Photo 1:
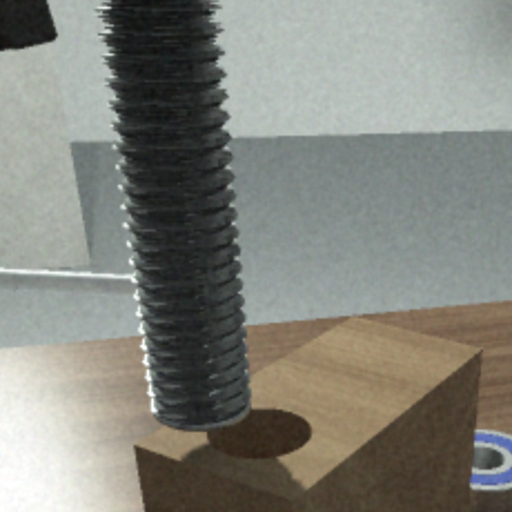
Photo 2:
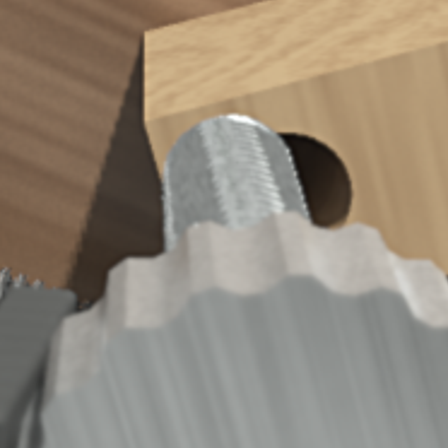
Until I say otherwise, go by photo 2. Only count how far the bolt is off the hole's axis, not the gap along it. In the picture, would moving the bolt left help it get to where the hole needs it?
No
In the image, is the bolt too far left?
Yes
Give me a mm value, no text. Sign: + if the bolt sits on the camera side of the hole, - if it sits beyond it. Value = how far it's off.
6
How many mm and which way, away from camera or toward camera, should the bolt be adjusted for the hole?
6 mm away from the camera.
